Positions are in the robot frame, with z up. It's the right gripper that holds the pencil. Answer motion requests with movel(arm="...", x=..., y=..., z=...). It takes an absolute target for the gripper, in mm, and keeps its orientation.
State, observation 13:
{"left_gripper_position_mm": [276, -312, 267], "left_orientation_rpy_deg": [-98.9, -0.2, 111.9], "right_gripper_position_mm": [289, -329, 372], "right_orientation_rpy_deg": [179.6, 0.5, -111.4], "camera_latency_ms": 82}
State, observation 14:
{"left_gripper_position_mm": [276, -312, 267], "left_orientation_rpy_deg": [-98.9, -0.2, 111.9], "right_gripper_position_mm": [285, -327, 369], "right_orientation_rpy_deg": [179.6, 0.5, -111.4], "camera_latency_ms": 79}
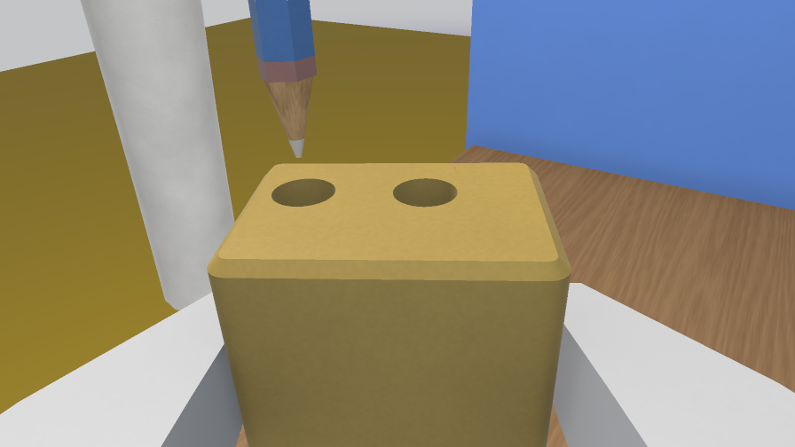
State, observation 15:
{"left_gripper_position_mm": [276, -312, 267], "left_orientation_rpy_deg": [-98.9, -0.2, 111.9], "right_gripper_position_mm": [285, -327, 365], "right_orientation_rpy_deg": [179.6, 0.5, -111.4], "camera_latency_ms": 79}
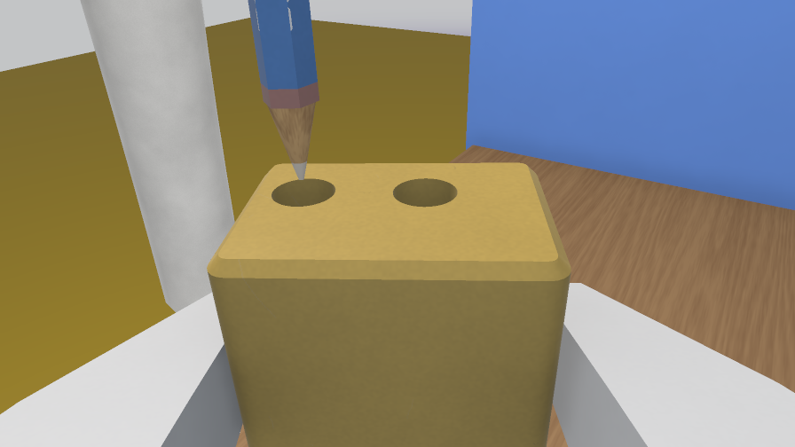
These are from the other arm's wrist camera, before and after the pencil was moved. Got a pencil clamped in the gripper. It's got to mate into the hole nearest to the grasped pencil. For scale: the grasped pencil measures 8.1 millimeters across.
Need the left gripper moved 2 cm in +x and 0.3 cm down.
movel(arm="left", x=296, y=-312, z=264)
